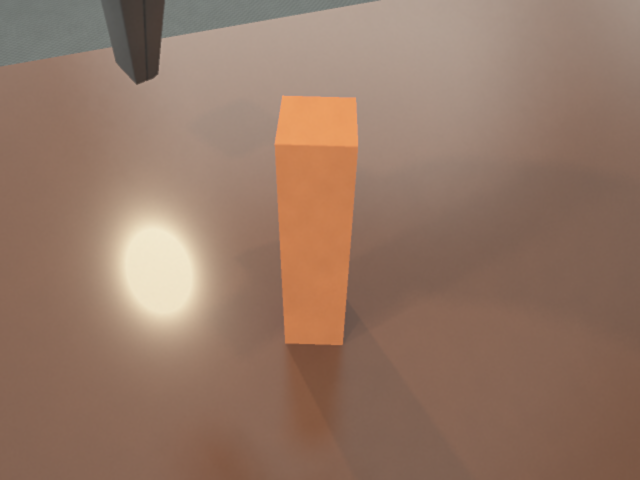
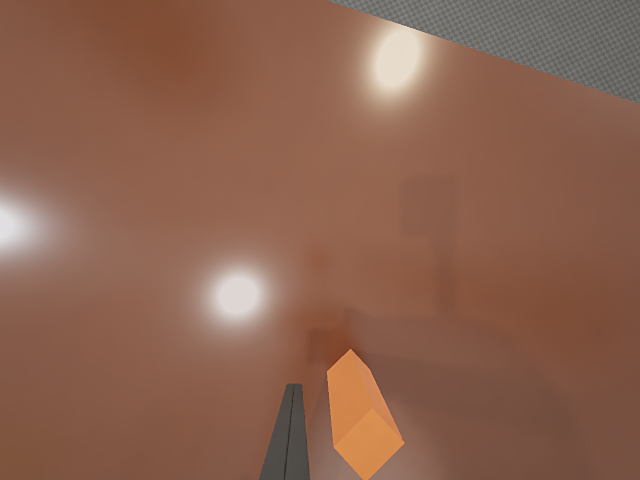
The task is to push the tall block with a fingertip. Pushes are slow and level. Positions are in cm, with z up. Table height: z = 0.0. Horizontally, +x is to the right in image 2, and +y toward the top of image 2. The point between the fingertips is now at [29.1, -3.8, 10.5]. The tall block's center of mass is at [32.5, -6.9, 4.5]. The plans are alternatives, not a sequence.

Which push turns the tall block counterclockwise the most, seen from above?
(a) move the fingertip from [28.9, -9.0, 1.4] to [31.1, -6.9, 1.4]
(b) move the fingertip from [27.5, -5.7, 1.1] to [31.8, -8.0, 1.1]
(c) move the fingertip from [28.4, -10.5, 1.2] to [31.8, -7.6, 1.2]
(b)
